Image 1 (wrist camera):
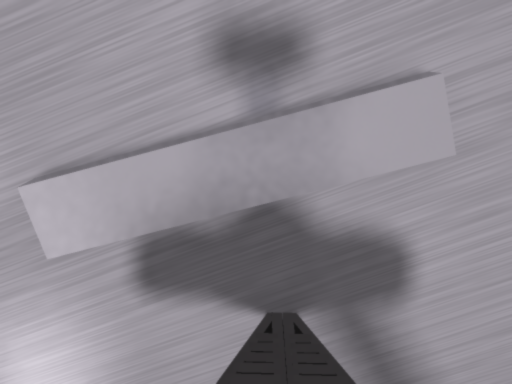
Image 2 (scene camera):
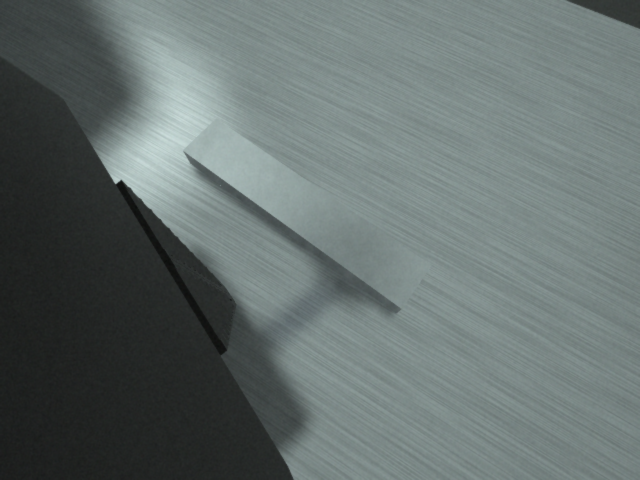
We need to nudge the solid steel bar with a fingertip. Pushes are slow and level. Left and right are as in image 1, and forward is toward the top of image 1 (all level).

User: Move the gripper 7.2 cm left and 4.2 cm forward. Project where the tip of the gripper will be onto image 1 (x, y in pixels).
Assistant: (63, 208)

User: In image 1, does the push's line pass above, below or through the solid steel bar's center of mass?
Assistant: Below it

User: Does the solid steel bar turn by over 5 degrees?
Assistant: Yes.
